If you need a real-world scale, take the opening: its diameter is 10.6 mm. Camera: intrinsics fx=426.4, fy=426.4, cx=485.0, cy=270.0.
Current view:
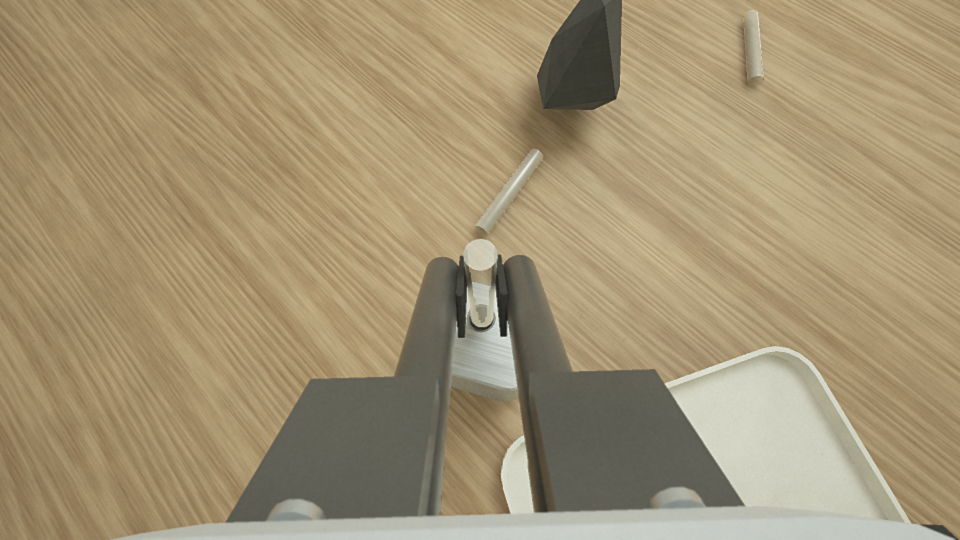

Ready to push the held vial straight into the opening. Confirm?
Yes. It's lined up and straight, so slide it straight in.
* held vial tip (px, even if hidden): [482, 316]
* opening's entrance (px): [481, 318]
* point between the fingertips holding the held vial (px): [481, 273]
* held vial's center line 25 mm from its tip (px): [481, 298]
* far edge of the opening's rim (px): [480, 306]
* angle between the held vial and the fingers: 43°
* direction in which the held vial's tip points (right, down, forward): [0.00, 0.37, 0.93]
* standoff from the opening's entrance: 2.2 mm
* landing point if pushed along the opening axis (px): [482, 318]
